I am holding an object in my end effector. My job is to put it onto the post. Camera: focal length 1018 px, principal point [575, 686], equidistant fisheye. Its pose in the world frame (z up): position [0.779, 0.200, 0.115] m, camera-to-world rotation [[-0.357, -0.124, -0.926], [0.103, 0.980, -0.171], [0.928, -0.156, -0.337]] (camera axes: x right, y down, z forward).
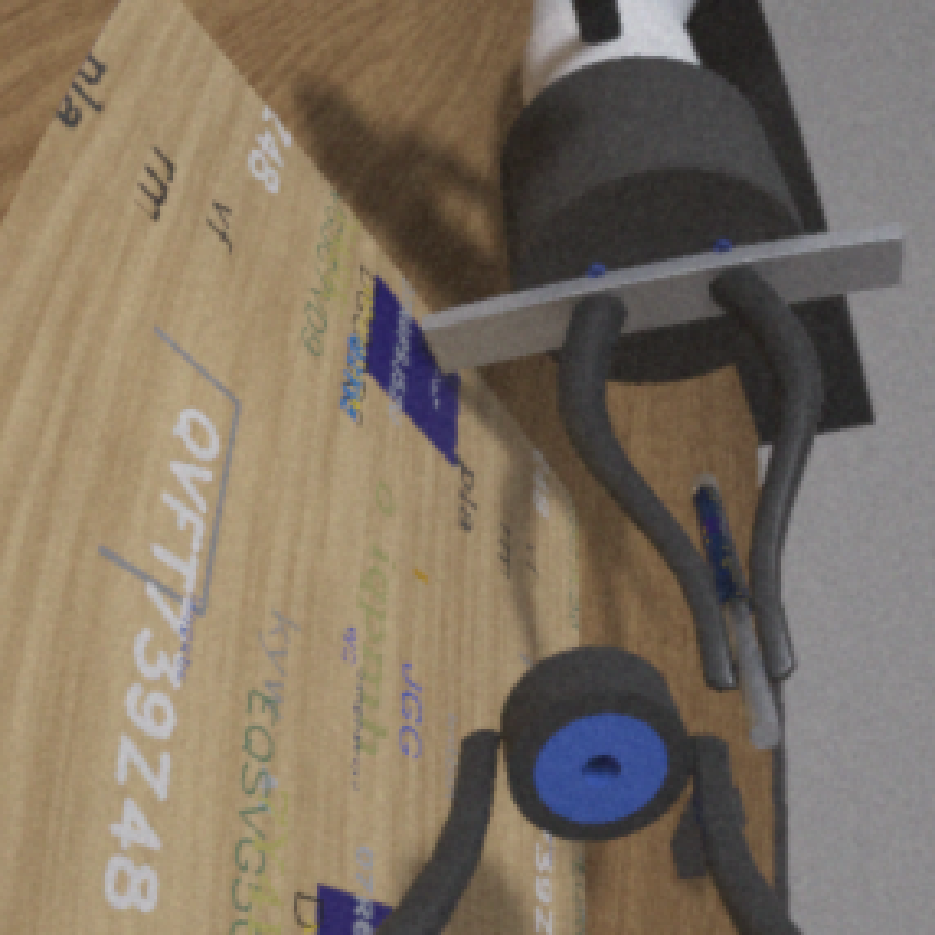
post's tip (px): [765, 735]
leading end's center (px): [586, 719]
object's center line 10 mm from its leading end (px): [596, 752]
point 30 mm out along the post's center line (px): [788, 837]
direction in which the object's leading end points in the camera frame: [-0.15, -0.53, 0.84]
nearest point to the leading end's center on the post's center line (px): [769, 752]
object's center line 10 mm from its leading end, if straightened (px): [585, 751]
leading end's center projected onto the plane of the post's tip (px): [587, 703]
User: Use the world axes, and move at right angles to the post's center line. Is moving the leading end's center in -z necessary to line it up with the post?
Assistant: no
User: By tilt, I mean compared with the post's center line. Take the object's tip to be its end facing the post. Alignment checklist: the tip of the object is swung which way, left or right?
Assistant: left
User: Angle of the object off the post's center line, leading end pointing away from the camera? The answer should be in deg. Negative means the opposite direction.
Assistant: -3
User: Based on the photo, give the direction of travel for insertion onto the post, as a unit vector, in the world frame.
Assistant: [-0.74, -0.65, -0.19]
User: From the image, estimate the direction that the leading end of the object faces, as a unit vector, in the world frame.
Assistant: [-0.66, -0.67, -0.34]
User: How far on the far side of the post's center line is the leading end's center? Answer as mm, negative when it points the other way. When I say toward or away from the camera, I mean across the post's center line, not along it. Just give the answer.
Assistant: -11.4
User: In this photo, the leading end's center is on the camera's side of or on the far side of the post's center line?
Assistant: camera's side
